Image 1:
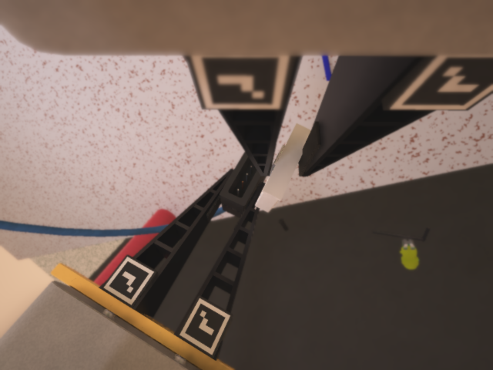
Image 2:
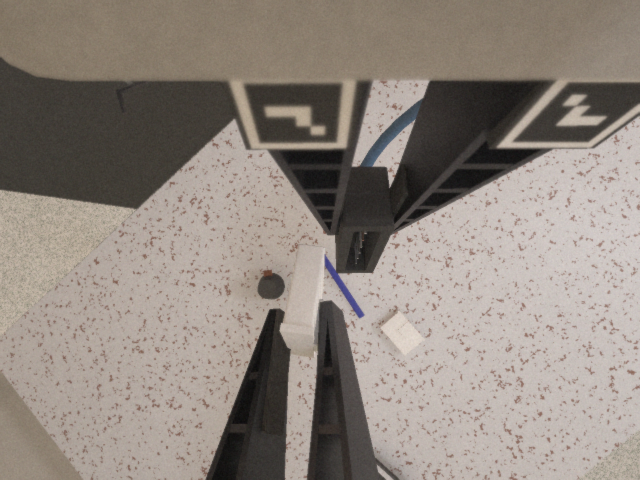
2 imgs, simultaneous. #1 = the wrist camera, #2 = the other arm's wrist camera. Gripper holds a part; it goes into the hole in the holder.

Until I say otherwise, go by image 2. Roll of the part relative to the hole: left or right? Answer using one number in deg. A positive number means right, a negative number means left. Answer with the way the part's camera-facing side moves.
0
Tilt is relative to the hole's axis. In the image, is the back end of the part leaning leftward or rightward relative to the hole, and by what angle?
Leftward, 8°
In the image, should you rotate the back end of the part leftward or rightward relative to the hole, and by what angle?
Rightward, 8°
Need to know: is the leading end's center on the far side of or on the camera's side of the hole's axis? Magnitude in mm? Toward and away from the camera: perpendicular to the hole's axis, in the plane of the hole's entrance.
Camera's side, 5.0 mm
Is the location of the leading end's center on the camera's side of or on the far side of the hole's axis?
Camera's side
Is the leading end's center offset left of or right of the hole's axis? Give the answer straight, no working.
Left
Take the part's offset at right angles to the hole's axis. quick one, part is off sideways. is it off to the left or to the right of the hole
to the left
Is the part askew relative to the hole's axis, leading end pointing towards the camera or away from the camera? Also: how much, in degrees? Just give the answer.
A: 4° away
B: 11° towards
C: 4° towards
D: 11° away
A
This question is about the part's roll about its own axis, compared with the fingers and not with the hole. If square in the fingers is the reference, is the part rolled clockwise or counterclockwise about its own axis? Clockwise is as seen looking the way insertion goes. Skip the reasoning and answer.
Clockwise
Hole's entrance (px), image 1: (249, 169)
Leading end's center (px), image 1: (275, 179)
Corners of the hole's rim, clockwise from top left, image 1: (256, 143), (268, 148), (241, 198), (227, 192)
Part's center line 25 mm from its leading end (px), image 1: (288, 160)
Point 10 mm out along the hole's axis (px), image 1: (249, 160)
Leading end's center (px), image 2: (312, 269)
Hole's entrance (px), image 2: (360, 253)
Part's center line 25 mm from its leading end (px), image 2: (300, 339)
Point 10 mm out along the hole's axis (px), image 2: (362, 278)
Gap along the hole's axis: 7.5 mm
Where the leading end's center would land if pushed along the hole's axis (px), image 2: (312, 250)
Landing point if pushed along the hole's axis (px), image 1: (274, 185)
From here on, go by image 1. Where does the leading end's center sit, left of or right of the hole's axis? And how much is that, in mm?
Right, 16.5 mm
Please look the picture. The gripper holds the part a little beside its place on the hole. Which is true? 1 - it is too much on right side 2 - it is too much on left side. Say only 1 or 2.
1
